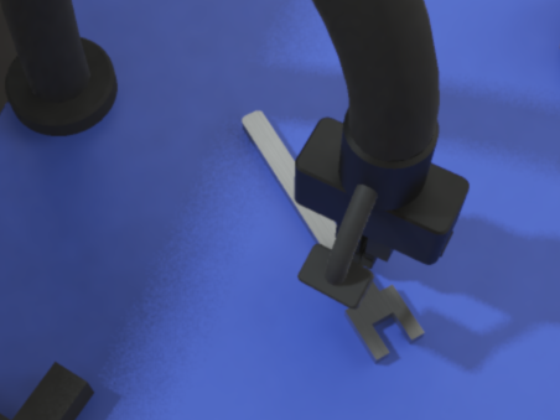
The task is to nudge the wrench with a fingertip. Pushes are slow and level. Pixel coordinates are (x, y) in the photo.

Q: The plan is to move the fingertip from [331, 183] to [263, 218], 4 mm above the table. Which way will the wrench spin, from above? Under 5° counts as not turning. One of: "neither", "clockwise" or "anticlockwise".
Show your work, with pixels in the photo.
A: In the photo, it goes mostly left.
The center of mass is at [327, 236].
The push's line passes above the center of mass.
Pushing left, above the center of mass, turns it counterclockwise.
Answer: anticlockwise
